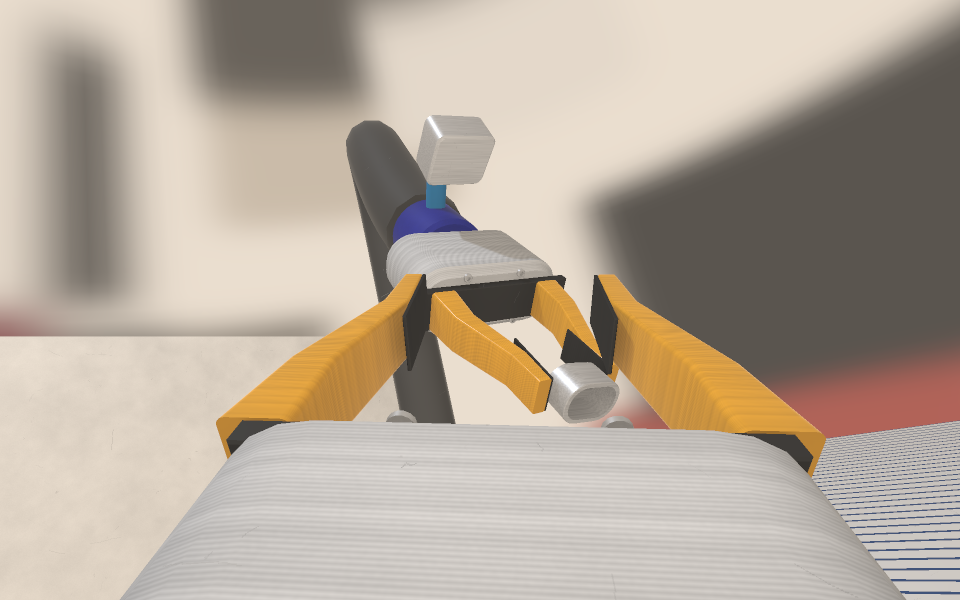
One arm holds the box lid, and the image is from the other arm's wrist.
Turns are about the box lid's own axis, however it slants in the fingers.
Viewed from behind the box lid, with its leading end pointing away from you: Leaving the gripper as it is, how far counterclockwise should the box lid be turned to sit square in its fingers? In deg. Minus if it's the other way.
-10
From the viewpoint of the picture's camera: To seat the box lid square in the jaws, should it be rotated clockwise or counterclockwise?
counterclockwise
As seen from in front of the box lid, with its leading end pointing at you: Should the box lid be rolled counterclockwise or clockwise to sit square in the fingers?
counterclockwise
